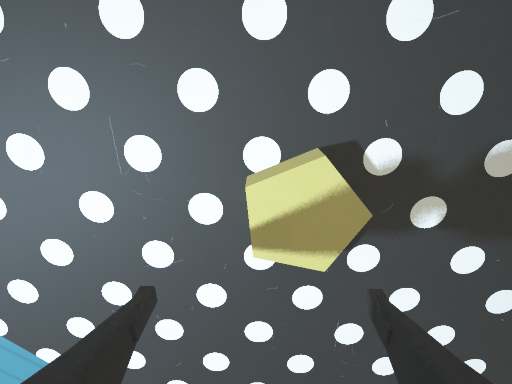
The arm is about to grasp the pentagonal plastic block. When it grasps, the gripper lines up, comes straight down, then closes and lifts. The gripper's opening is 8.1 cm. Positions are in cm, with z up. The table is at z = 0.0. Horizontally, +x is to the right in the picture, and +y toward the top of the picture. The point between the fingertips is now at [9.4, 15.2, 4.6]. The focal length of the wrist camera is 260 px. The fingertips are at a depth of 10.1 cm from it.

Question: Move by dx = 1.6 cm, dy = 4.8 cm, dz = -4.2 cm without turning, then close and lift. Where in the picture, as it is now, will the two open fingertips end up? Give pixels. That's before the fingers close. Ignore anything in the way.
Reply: [209, 150] and [380, 151]

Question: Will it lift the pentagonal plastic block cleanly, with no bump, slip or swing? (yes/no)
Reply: no
